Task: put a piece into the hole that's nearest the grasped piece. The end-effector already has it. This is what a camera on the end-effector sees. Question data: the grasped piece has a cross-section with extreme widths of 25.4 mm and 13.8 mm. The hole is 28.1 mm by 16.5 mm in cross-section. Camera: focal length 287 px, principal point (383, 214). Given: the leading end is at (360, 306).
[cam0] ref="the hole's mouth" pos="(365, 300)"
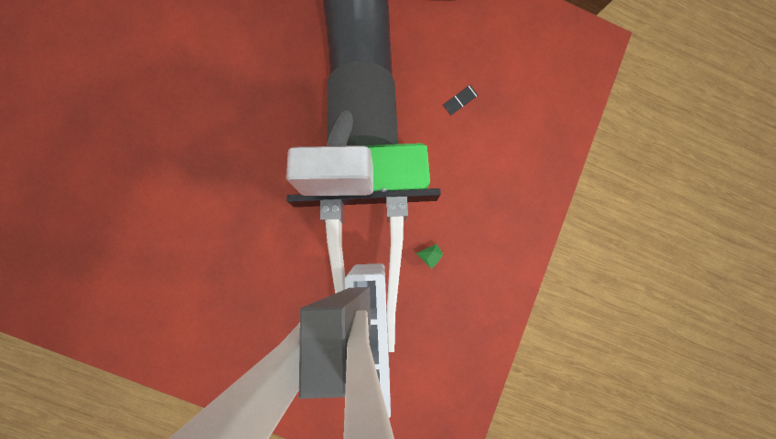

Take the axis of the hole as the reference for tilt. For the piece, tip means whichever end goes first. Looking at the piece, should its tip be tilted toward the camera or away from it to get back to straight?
toward

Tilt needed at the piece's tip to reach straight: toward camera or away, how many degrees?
Toward, 8.2°

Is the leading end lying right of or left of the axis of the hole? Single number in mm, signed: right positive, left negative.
-2.2

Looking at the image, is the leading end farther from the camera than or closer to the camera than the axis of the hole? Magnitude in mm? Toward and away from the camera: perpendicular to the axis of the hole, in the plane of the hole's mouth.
farther, 0.8 mm

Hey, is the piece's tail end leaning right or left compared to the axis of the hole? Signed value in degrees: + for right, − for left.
-3.5

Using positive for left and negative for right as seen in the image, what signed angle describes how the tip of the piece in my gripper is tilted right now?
-3.5°

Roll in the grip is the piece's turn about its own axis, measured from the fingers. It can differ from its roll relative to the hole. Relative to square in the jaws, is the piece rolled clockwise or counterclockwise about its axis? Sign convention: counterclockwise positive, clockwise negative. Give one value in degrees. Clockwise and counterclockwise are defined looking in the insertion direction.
-0.1

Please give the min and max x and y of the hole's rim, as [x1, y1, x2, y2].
[352, 280, 377, 320]

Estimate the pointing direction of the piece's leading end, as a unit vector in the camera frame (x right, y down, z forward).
[0.02, 0.19, 0.98]

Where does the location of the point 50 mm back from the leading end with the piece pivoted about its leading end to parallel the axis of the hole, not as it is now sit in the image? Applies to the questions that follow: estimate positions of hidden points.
(351, 334)

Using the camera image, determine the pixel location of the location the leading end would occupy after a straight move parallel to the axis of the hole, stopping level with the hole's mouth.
(361, 300)
